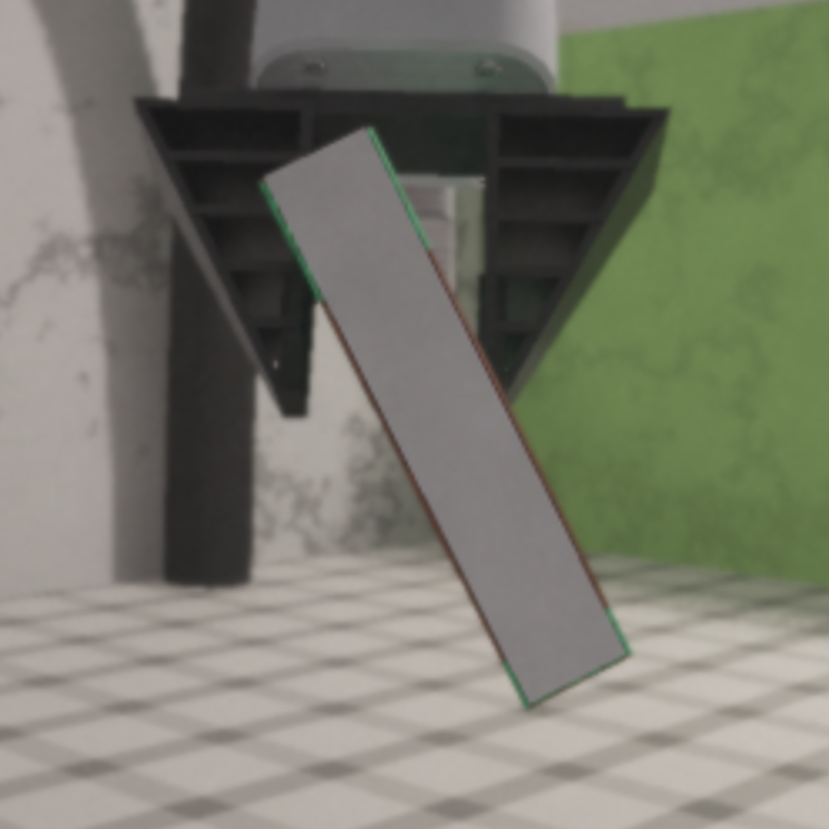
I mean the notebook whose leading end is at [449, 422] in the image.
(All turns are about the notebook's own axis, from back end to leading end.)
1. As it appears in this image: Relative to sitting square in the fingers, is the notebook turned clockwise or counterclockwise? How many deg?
counterclockwise, 28°
